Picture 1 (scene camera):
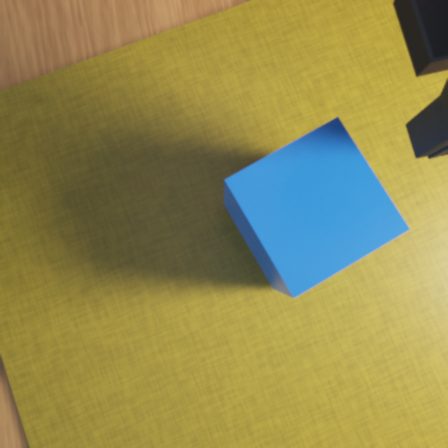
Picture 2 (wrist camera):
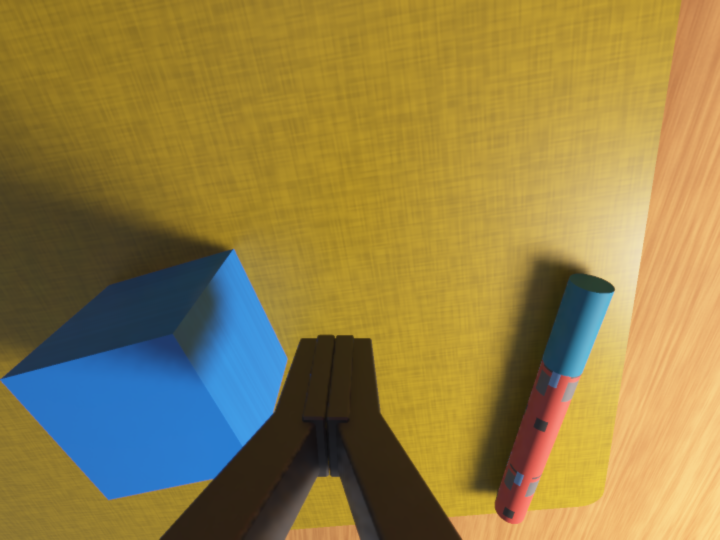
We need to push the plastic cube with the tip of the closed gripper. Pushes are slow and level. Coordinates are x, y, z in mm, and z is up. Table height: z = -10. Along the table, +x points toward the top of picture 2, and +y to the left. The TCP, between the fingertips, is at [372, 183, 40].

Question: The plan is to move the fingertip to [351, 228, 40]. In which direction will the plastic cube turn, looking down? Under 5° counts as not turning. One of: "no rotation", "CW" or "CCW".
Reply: CW

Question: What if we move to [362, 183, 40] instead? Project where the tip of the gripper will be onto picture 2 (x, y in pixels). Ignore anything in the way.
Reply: [337, 387]

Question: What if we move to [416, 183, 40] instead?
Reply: [332, 226]
